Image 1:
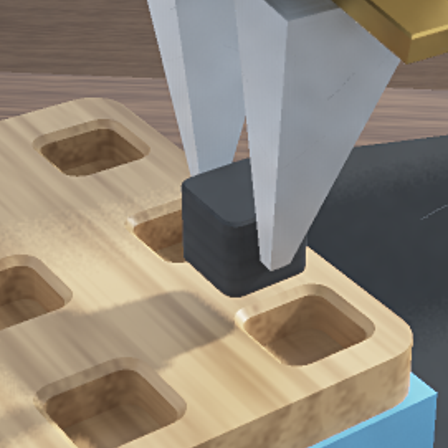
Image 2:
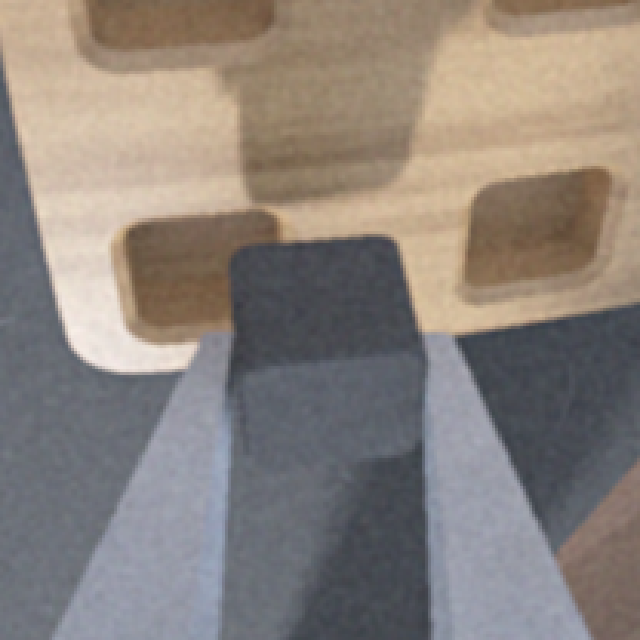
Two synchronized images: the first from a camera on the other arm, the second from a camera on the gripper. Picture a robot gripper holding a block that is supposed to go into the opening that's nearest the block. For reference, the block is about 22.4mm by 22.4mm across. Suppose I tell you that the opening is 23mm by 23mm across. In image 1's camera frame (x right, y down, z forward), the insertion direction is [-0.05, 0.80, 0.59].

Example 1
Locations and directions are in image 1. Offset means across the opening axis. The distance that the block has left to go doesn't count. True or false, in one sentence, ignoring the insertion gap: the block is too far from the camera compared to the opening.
True, it is too far from the camera.
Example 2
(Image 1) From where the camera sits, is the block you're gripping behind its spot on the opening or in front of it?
Behind
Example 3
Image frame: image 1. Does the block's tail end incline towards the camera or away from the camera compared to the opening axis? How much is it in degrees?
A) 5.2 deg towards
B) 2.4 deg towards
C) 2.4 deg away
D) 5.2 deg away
B
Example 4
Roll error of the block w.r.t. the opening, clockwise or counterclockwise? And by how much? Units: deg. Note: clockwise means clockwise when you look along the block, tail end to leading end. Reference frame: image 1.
Counterclockwise, 0.4 deg
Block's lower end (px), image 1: (244, 263)
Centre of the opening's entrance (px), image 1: (304, 323)
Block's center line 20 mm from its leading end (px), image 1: (244, 190)
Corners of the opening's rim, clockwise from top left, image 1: (235, 316), (315, 284), (373, 330), (292, 365)
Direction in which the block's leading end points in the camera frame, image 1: [-0.08, 0.78, 0.62]
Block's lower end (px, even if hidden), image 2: (315, 295)
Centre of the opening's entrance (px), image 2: (208, 281)
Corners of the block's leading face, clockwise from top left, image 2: (231, 245), (395, 231), (390, 338), (241, 352)
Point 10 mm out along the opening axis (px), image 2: (213, 331)
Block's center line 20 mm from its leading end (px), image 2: (333, 413)
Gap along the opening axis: 11.9 mm
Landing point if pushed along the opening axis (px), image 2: (301, 235)
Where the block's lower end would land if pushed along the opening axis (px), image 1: (245, 305)
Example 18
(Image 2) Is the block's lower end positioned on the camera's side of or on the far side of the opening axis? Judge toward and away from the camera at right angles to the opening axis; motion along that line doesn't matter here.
Camera's side
